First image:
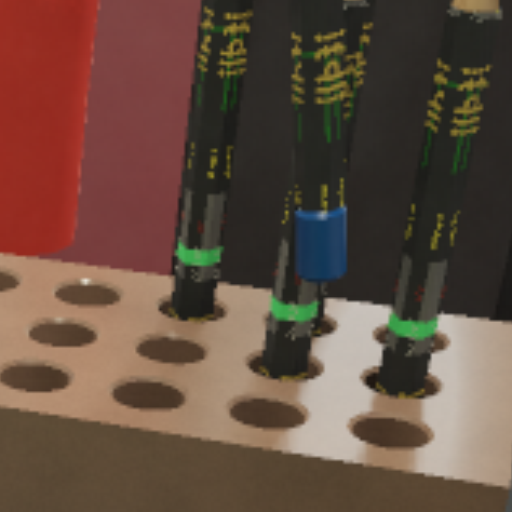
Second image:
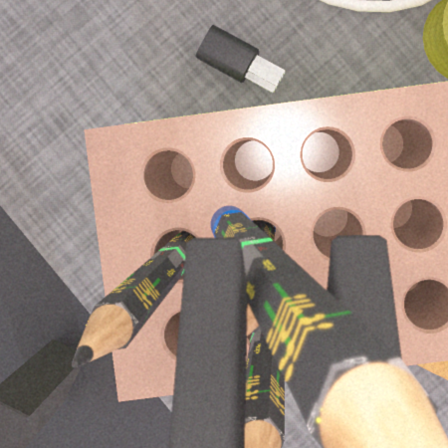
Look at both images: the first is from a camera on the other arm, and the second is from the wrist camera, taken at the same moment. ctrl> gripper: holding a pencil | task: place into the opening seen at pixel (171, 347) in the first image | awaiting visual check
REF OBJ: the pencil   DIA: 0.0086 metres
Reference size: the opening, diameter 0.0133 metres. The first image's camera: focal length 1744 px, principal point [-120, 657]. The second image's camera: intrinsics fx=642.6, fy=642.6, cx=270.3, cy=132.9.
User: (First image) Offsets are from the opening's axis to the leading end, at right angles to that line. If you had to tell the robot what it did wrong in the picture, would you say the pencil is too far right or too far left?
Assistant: I'd say it's too far right.

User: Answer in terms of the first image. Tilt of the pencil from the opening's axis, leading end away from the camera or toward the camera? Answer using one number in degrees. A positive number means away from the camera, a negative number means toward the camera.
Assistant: -2

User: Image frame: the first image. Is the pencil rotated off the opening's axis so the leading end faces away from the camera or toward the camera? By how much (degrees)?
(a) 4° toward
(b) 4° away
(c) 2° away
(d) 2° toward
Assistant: d

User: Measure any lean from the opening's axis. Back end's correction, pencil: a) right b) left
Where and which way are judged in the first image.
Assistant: a

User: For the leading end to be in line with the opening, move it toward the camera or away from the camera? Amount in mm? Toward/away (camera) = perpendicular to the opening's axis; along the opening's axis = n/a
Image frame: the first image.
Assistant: 11.8 mm away

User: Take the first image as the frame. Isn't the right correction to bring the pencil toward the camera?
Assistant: No
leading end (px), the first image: [322, 276]
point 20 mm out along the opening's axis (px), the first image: [183, 247]
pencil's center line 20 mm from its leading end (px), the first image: [320, 163]
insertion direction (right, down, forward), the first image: [-0.02, 0.83, 0.55]
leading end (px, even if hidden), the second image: [228, 223]
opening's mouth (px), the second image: [338, 234]
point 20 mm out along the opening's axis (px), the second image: [345, 246]
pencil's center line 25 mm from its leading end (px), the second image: [239, 238]
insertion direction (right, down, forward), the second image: [0.02, 0.02, 1.00]
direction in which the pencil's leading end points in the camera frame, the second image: [-0.15, 0.02, 0.99]
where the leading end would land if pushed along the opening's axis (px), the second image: [235, 213]
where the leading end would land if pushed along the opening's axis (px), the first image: [304, 387]

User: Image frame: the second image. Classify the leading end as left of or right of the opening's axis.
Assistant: left

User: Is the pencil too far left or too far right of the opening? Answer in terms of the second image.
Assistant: left
